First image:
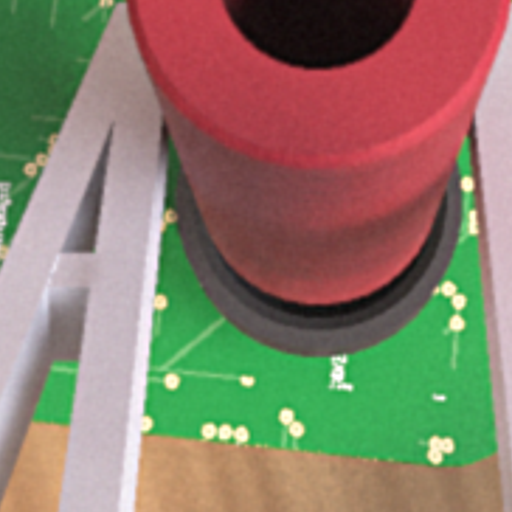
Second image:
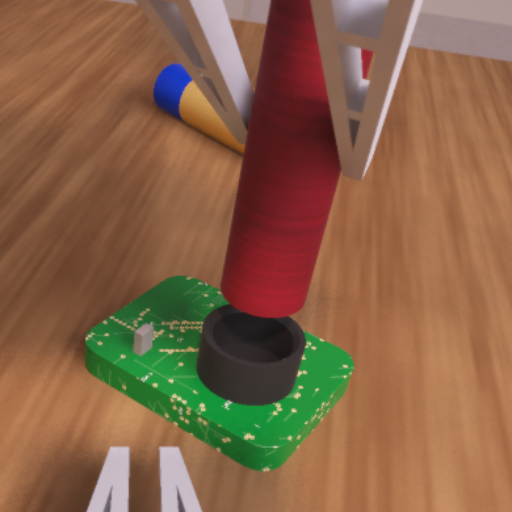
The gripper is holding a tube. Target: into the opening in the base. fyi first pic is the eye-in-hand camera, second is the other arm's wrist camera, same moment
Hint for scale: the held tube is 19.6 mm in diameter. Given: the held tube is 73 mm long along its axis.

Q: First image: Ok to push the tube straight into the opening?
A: Yes. It's lined up and straight, so push it straight in.
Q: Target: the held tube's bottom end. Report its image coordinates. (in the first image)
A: [318, 179]
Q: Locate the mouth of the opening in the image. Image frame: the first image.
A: [319, 198]
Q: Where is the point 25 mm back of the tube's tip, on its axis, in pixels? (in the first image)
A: [318, 128]
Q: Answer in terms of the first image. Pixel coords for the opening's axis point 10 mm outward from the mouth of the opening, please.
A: [319, 182]
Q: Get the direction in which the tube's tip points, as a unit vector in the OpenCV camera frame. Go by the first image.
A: [0.00, 0.34, 0.94]
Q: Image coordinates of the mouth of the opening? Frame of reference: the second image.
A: [254, 333]
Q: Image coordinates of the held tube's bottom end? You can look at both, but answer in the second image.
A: [262, 292]
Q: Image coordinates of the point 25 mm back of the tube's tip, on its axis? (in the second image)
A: [285, 192]
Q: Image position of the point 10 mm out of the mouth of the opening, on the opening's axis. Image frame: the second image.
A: [261, 299]
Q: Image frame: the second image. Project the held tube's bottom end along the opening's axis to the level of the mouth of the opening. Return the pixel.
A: [253, 333]
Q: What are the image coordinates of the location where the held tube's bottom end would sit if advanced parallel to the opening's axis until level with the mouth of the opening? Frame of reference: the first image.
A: [318, 199]
